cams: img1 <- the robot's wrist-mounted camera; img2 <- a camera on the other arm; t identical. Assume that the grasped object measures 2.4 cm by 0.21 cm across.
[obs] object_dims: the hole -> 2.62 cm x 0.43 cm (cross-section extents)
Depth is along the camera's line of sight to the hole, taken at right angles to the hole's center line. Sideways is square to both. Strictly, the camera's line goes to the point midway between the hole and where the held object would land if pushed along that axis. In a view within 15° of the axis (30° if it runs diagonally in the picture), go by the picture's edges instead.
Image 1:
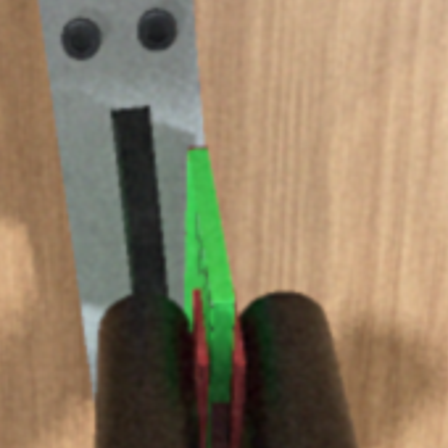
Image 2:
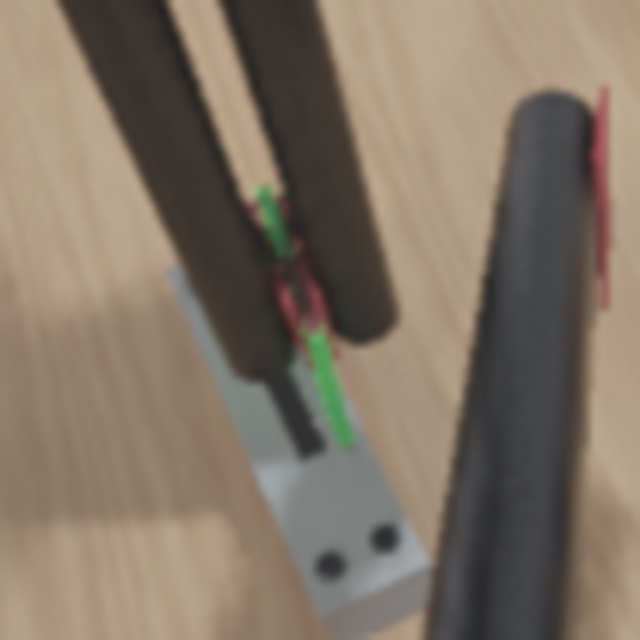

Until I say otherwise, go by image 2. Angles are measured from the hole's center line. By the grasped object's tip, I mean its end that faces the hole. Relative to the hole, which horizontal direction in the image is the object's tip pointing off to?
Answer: Left

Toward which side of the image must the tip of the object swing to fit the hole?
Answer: Right

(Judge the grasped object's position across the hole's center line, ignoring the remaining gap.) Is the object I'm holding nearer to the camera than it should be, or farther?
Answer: It's nearer than it should be.

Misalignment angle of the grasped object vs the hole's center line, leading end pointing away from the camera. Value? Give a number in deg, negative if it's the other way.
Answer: 2

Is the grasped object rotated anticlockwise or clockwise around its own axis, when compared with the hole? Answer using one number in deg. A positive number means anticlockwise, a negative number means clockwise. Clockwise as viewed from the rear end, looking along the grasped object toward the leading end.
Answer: -6

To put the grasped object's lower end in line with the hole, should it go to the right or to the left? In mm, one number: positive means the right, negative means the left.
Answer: -5.8
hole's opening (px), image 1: (142, 217)
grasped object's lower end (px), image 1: (194, 244)
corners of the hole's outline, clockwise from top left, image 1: (110, 109), (150, 105), (171, 316), (134, 320)
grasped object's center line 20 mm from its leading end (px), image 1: (209, 341)
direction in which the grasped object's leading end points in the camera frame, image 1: [0.01, -0.61, 0.80]
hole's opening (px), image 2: (280, 383)
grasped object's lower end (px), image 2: (323, 378)
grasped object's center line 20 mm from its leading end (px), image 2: (302, 307)
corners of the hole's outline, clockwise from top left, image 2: (234, 321), (261, 309), (329, 450), (300, 463)
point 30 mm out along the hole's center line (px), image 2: (232, 271)
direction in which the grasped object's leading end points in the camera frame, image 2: [-0.01, 0.54, 0.84]
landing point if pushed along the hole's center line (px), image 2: (325, 383)
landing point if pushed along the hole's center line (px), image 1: (194, 237)
